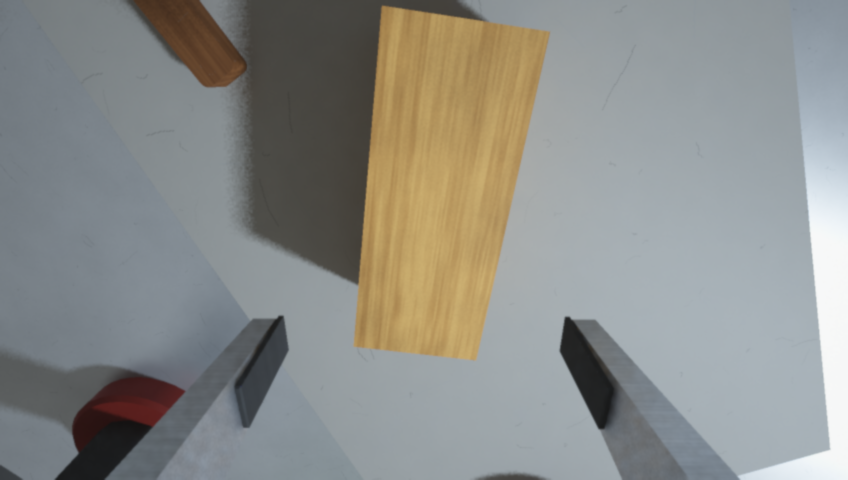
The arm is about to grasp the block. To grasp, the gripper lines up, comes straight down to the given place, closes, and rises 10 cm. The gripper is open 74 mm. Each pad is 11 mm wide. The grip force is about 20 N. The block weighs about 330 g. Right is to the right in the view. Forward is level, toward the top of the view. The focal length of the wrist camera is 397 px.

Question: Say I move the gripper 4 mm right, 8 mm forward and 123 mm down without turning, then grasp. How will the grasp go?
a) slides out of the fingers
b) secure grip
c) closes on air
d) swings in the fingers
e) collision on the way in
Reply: b

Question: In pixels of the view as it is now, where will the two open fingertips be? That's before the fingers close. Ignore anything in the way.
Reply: [364, 188] and [499, 188]

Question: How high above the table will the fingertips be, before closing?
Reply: 12 mm

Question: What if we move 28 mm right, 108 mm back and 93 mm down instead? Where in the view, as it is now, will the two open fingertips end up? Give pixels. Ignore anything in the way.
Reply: [408, 394] and [534, 395]

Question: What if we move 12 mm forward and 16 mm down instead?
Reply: [298, 268] and [549, 269]
